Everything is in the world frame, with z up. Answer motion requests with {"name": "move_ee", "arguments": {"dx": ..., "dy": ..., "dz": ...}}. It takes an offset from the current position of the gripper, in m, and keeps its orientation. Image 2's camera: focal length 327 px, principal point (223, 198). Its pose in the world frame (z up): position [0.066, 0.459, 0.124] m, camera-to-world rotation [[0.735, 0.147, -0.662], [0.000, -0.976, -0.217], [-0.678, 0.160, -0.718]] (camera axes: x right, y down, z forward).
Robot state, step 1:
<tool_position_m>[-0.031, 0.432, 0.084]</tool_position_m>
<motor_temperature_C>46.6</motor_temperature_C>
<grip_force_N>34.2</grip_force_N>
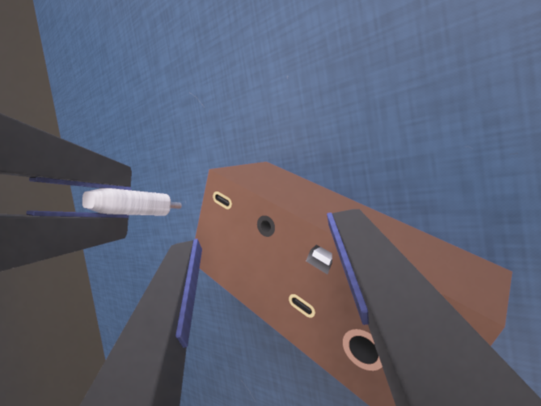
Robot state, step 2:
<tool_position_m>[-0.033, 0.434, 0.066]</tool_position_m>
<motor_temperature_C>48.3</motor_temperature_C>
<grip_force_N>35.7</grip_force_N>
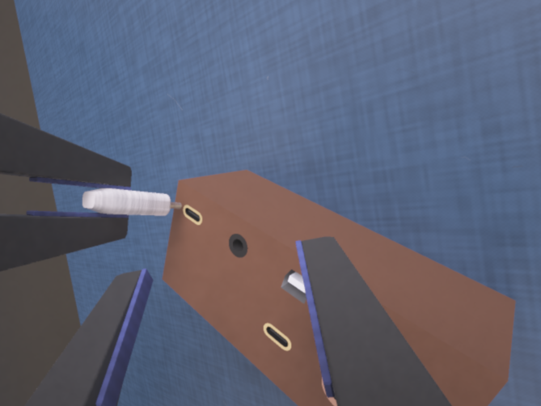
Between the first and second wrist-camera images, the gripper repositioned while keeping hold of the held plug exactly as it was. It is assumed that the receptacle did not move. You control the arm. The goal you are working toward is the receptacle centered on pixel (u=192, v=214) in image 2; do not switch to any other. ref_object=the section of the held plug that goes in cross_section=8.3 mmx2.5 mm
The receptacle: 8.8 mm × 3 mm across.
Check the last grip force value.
35.7 N

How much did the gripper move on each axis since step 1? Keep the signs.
[-0.002, 0.002, -0.018]

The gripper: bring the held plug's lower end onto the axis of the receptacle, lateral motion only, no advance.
{"name": "move_ee", "arguments": {"dx": 0.008, "dy": -0.003, "dz": 0.000}}

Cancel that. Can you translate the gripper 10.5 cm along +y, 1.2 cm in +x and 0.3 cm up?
{"name": "move_ee", "arguments": {"dx": 0.012, "dy": 0.105, "dz": 0.003}}
